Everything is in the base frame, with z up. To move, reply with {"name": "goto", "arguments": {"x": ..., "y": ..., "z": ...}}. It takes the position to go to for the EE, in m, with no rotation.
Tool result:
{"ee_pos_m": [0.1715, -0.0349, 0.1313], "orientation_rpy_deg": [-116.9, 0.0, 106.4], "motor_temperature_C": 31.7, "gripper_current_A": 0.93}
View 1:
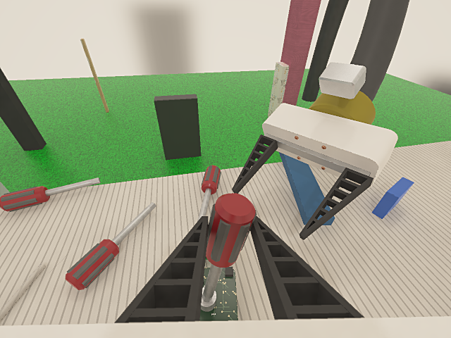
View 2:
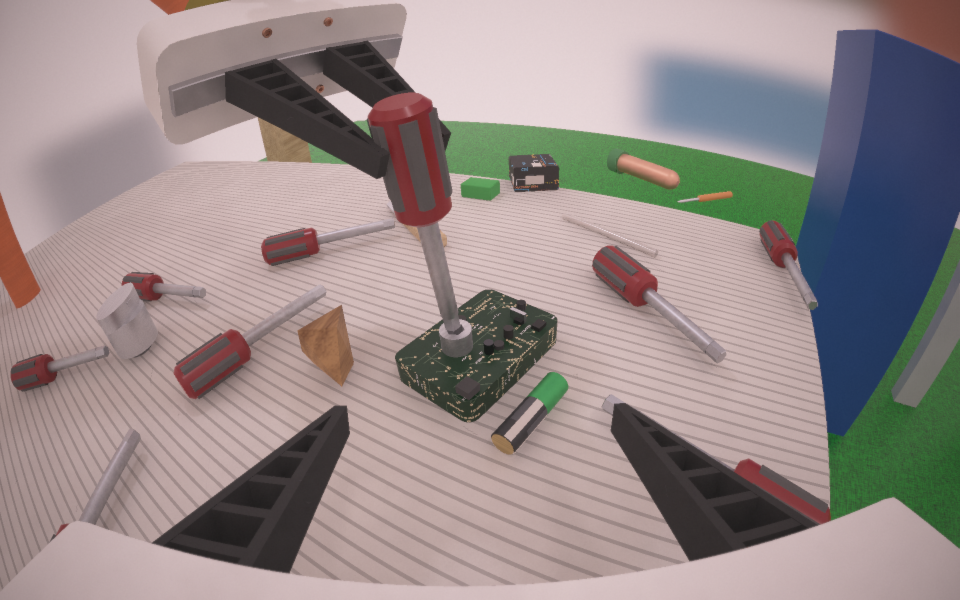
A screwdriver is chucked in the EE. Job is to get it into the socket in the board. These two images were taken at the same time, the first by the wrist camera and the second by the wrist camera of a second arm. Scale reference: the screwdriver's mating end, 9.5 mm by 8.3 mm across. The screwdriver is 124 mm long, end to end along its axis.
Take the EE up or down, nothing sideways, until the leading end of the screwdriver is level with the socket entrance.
{"name": "goto", "arguments": {"x": 0.1715, "y": -0.0349, "z": 0.1297}}
